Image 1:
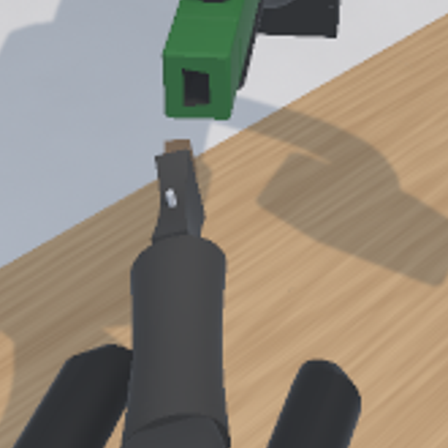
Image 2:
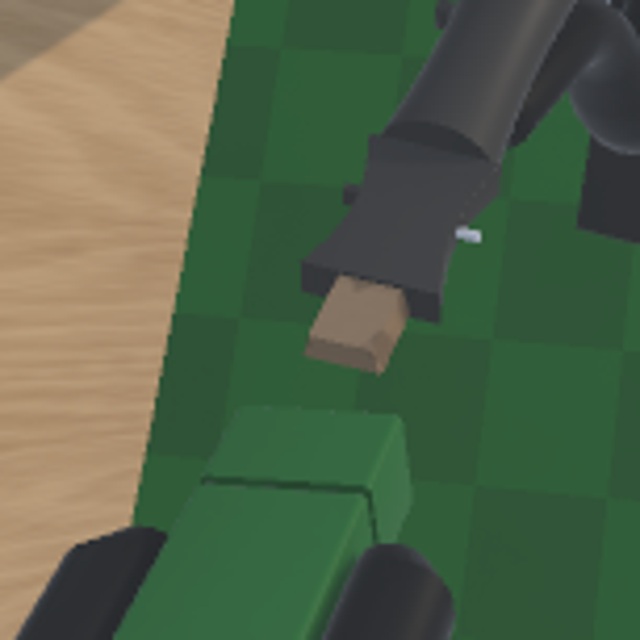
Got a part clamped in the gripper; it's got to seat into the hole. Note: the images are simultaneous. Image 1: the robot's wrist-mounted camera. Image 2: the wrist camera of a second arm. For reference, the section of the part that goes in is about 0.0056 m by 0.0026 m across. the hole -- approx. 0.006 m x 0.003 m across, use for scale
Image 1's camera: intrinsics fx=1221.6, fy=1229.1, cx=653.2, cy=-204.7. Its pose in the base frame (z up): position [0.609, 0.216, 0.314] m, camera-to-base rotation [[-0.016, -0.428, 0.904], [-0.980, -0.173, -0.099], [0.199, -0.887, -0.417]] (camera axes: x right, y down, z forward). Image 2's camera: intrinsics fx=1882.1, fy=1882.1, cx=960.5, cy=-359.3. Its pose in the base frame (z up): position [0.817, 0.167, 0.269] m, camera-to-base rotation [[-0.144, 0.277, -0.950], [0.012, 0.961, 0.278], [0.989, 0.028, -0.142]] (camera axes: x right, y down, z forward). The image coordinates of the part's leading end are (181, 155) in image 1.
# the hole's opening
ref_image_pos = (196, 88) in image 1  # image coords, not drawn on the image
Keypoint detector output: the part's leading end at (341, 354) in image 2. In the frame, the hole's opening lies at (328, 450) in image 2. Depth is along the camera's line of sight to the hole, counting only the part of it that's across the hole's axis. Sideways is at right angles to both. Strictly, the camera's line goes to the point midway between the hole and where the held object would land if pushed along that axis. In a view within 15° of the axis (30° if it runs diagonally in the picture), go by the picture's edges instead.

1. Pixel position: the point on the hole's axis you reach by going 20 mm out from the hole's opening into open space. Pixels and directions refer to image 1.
(156, 229)

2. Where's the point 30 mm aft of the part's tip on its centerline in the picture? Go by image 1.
(176, 384)

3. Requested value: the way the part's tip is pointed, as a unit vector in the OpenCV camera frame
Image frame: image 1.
[-0.31, -0.44, 0.84]

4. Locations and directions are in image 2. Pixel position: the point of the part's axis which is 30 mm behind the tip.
(499, 33)

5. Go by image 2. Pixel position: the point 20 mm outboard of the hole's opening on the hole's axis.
(430, 236)

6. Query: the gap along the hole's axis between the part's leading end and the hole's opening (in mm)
8 mm

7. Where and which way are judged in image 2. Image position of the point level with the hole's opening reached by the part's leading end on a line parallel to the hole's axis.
(294, 448)

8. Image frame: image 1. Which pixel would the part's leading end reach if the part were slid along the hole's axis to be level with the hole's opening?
(196, 102)

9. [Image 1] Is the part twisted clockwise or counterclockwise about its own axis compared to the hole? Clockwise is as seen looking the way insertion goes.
Counterclockwise

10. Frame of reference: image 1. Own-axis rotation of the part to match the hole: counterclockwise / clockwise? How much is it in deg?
Clockwise, 9°

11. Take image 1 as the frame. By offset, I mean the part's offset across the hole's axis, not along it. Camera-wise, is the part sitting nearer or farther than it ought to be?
farther

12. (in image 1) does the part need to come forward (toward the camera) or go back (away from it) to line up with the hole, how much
forward, 2 mm

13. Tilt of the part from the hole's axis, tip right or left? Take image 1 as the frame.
Left

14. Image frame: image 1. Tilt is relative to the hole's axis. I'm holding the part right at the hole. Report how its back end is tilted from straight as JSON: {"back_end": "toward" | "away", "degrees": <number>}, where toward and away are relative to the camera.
{"back_end": "toward", "degrees": 7}

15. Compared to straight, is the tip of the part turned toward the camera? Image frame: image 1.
No
